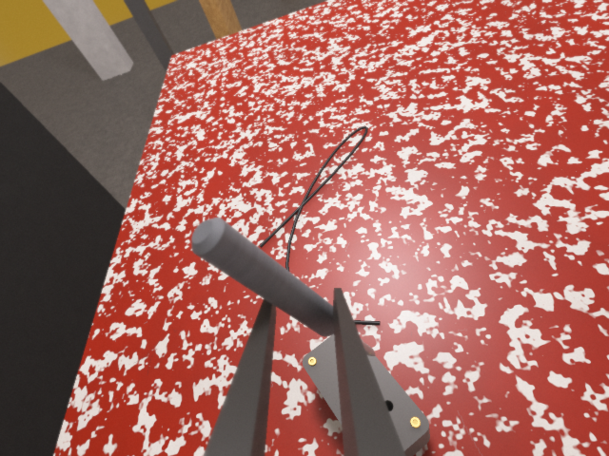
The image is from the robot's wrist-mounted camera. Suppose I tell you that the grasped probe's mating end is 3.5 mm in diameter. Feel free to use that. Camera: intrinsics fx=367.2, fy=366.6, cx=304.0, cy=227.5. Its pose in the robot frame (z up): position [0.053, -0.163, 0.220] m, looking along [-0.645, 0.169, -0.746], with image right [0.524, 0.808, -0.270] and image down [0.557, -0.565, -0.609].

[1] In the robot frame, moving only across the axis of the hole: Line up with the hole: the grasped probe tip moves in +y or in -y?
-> -y
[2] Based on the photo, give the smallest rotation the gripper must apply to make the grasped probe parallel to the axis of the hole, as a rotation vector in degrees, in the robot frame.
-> [-15, 9, 0]
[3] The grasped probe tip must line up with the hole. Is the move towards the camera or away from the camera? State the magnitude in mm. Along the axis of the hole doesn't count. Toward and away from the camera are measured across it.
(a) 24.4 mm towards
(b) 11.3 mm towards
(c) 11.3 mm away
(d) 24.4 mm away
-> b
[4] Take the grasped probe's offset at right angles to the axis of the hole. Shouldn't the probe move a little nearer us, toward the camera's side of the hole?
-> Yes
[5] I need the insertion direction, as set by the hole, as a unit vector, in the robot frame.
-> [0.00, 0.00, -1.00]
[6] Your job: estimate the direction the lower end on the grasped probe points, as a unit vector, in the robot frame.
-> [0.16, 0.25, -0.96]
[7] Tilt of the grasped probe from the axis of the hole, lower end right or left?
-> Right
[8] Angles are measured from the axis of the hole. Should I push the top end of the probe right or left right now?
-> Right
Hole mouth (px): [388, 405]
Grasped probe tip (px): [375, 355]
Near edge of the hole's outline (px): [390, 411]
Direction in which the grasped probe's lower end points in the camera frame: [0.54, 0.53, 0.65]
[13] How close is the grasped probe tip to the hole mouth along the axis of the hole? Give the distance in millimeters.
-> Can't tell exactly when looking along the axis: about 22 to 43 mm. A look from the side would settle it.
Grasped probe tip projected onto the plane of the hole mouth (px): [384, 380]
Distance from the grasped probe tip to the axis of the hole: 11.6 mm
